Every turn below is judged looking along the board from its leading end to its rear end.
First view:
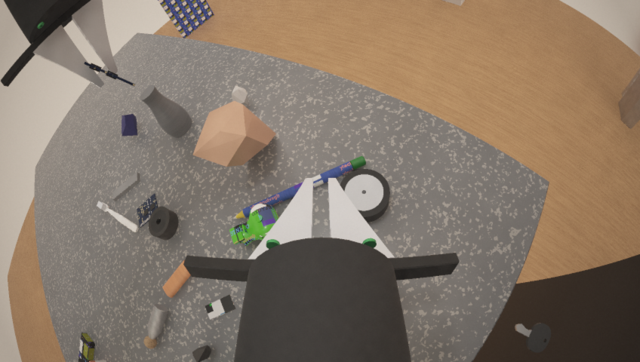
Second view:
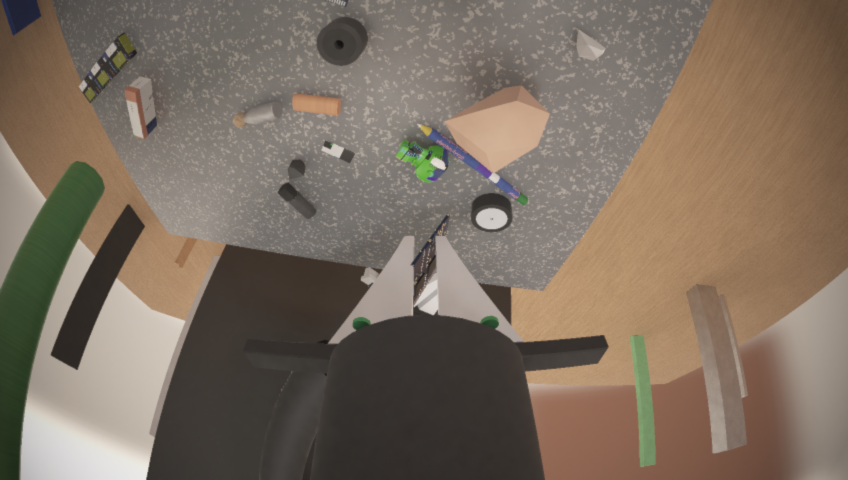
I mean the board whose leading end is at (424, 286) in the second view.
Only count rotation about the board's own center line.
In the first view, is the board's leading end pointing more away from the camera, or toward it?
Toward
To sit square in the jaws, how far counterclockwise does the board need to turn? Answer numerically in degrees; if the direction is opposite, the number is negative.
-24
